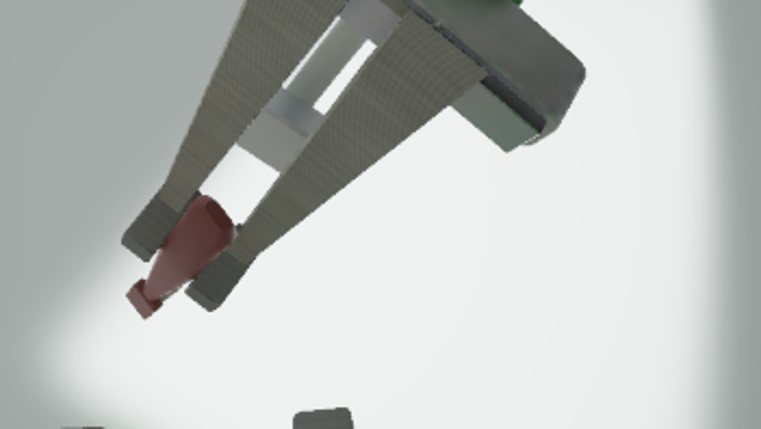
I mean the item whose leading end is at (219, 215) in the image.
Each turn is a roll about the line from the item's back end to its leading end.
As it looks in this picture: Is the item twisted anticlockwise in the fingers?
No
